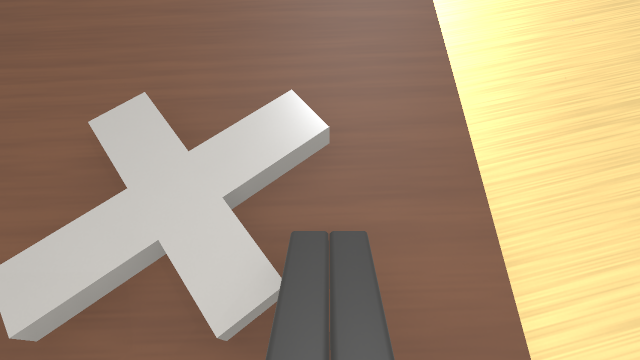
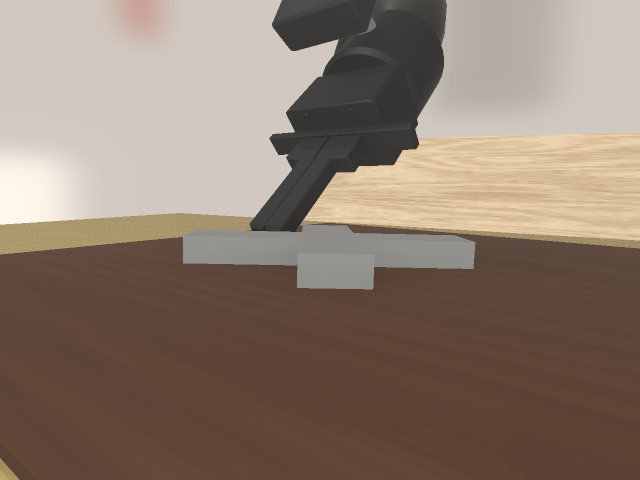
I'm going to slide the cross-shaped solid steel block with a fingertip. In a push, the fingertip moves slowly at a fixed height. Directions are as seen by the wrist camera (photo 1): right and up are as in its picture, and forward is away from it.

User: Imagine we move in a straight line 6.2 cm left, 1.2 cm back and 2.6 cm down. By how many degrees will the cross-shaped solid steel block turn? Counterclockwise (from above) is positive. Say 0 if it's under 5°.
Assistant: -54

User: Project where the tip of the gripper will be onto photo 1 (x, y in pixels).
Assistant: (116, 338)

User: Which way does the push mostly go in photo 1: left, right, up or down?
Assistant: left

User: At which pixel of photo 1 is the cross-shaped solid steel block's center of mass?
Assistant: (180, 199)

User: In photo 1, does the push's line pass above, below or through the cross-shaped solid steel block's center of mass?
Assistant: Below it

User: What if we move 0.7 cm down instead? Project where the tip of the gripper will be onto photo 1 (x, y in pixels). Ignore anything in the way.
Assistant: (329, 265)

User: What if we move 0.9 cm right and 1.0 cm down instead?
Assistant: (357, 272)
